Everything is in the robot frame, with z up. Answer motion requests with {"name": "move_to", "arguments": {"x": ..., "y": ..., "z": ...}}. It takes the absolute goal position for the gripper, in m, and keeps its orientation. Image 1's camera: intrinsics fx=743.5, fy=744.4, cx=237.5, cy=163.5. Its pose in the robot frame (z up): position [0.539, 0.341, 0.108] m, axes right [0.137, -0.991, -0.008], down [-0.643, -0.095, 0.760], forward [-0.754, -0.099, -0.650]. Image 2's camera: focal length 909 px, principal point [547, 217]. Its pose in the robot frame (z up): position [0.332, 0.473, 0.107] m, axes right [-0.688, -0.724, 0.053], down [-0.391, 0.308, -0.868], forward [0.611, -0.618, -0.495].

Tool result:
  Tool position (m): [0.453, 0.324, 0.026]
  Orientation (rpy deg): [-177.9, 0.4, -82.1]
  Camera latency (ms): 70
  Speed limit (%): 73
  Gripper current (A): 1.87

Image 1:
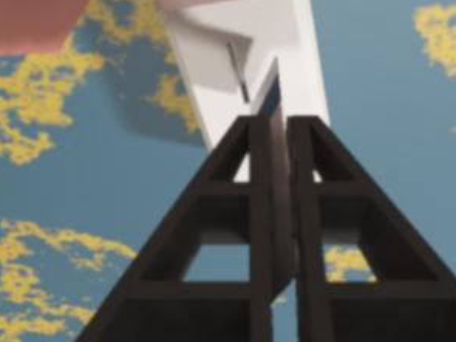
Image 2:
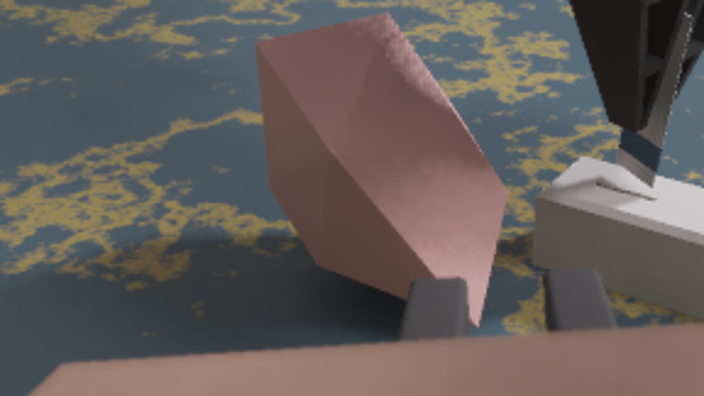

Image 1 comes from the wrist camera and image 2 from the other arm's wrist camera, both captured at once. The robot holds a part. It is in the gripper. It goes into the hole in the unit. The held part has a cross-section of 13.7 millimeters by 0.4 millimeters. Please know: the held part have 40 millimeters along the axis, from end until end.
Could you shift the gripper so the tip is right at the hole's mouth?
{"name": "move_to", "arguments": {"x": 0.452, "y": 0.328, "z": 0.023}}
